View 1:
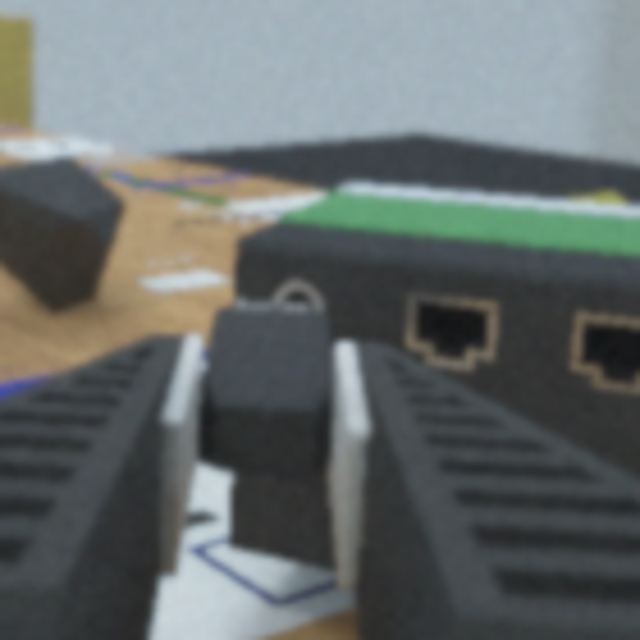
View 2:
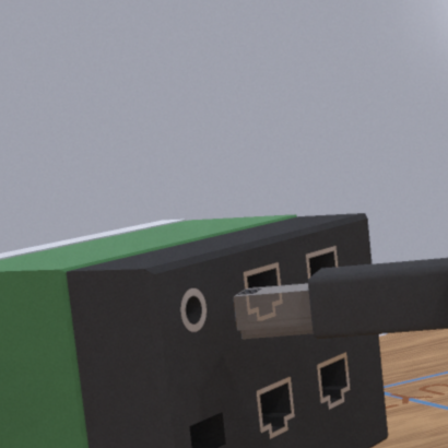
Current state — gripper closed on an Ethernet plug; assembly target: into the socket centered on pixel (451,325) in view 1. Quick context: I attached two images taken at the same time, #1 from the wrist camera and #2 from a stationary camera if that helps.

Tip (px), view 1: [270, 321]
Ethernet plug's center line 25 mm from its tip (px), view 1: [268, 365]
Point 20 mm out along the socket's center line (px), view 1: [416, 357]
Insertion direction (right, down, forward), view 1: [0.44, -0.20, 0.88]
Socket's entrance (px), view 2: [263, 288]
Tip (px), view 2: [240, 309]
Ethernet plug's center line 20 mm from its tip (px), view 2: [342, 301]
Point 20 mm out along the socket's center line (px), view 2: [344, 286]
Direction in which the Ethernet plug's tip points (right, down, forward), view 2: [-0.99, 0.08, 0.13]
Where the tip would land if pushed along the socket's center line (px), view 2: [192, 310]
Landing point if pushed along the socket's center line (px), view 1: [296, 305]

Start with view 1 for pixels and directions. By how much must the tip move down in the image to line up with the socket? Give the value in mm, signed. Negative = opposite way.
0.4

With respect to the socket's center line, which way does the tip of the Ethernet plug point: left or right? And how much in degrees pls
21.5° left

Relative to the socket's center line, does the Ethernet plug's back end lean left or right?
Right

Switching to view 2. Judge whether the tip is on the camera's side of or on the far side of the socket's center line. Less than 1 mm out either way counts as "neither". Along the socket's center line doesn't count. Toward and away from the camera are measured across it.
Camera's side

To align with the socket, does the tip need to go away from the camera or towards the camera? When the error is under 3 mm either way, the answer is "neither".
Away
